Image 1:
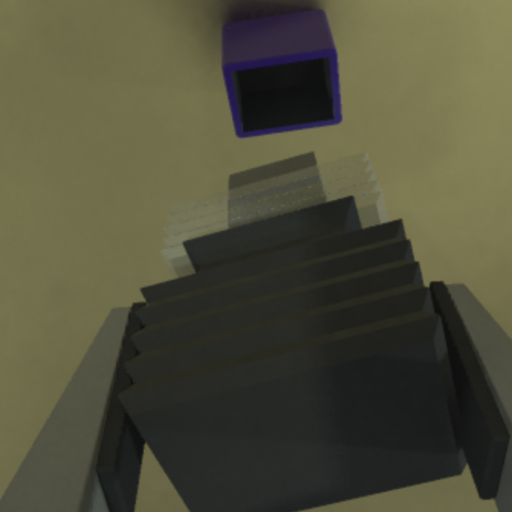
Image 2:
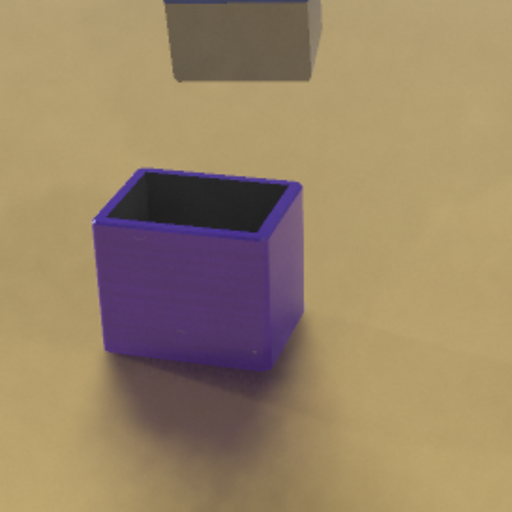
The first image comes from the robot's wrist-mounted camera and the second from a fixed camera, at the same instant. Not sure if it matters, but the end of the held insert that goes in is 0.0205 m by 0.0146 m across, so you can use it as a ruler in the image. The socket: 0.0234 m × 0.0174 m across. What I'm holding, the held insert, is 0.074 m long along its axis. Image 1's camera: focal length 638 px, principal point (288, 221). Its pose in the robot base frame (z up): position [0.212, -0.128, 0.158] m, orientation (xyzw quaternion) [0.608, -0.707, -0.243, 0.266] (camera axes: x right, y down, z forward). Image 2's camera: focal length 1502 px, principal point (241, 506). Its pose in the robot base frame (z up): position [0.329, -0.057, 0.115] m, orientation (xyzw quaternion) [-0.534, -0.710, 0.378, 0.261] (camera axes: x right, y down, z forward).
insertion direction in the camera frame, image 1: [-0.08, -0.67, 0.74]
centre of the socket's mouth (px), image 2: (198, 201)
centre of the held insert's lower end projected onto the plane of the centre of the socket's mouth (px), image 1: (275, 145)
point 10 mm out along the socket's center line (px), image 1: (287, 118)
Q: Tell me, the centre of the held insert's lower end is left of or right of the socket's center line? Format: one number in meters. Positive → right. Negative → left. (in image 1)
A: -0.004
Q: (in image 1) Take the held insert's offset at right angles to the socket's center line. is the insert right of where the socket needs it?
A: no
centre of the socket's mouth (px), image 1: (284, 96)
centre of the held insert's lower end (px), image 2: (249, 58)
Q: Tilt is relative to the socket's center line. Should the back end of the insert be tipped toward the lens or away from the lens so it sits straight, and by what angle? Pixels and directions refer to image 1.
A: Away from the lens, 9.4°
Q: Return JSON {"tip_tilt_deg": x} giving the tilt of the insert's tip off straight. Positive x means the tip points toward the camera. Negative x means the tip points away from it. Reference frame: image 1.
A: {"tip_tilt_deg": -9.4}
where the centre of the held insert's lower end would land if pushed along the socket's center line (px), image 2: (252, 167)
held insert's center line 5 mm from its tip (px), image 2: (246, 27)
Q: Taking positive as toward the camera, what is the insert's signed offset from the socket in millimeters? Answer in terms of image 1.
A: -14 mm
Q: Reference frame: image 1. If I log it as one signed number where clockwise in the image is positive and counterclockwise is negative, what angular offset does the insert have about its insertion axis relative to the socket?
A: -8.2°
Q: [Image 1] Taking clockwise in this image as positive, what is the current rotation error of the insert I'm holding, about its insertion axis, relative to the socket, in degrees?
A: -8.2°
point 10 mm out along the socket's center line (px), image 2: (195, 137)
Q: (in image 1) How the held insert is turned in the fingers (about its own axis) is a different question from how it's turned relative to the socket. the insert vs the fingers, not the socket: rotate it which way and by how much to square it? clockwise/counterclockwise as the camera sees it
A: clockwise, 13.4°
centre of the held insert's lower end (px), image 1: (279, 187)
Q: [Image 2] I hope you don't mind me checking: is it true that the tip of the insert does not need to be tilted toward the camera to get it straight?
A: No
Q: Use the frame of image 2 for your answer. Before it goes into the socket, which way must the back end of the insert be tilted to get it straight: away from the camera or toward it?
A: The back end must be tilted 8.8° away from the camera.
